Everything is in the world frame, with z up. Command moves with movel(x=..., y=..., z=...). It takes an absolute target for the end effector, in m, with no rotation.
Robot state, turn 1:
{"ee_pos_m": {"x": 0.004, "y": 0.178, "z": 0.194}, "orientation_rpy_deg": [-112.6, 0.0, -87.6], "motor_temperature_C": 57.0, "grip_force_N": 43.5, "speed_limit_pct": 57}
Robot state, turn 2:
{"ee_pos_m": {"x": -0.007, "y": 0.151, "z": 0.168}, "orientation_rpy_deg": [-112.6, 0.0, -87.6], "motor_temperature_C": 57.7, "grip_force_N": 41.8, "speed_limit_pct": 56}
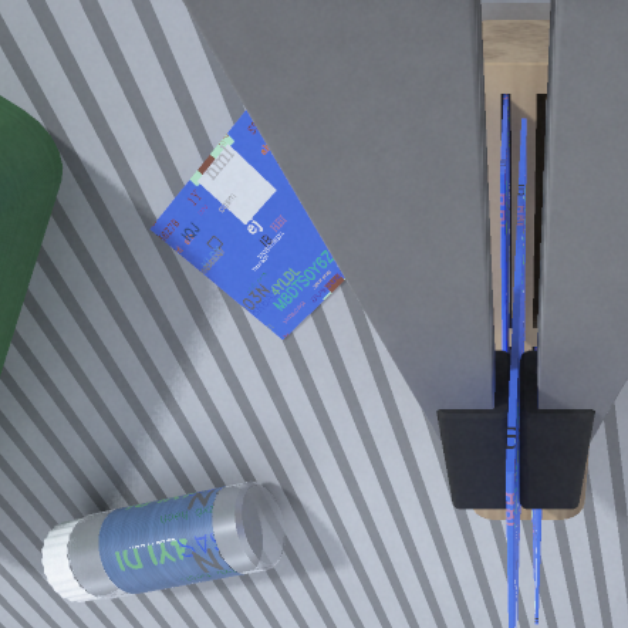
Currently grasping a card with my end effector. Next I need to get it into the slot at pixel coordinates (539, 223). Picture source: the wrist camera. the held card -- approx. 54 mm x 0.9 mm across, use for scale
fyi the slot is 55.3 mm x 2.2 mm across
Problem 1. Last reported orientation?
[-112.6, 0.0, -87.6]
